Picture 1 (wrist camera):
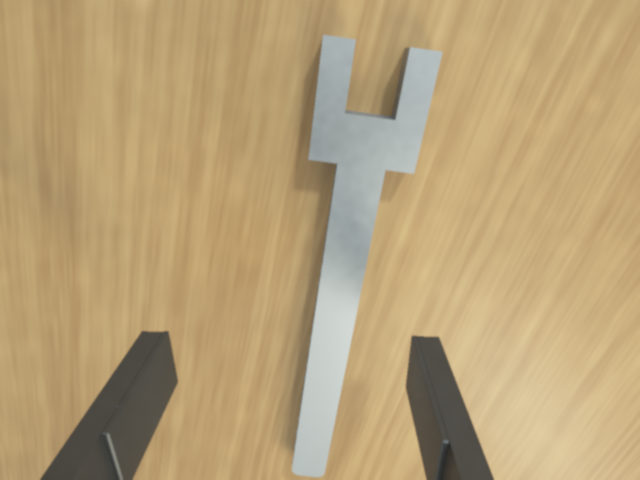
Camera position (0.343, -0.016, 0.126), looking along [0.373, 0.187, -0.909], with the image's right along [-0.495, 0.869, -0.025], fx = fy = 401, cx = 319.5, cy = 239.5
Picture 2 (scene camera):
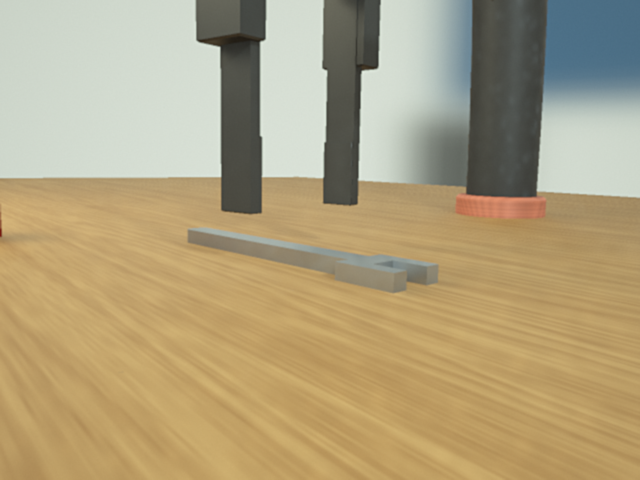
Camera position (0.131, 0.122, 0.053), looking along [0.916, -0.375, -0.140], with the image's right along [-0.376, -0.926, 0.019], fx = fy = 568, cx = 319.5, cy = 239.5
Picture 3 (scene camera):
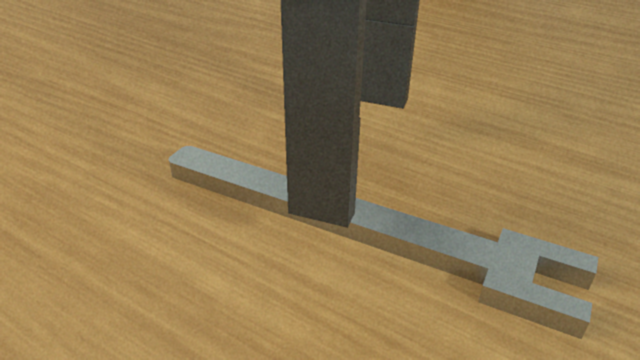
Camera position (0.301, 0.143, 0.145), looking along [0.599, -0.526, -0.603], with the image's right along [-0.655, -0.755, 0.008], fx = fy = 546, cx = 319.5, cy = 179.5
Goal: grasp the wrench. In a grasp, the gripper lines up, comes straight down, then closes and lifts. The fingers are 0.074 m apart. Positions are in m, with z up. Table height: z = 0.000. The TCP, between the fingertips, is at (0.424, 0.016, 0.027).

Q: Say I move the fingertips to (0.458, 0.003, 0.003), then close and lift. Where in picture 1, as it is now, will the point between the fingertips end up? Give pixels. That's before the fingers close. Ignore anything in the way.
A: (225, 362)

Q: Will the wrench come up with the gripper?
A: No.
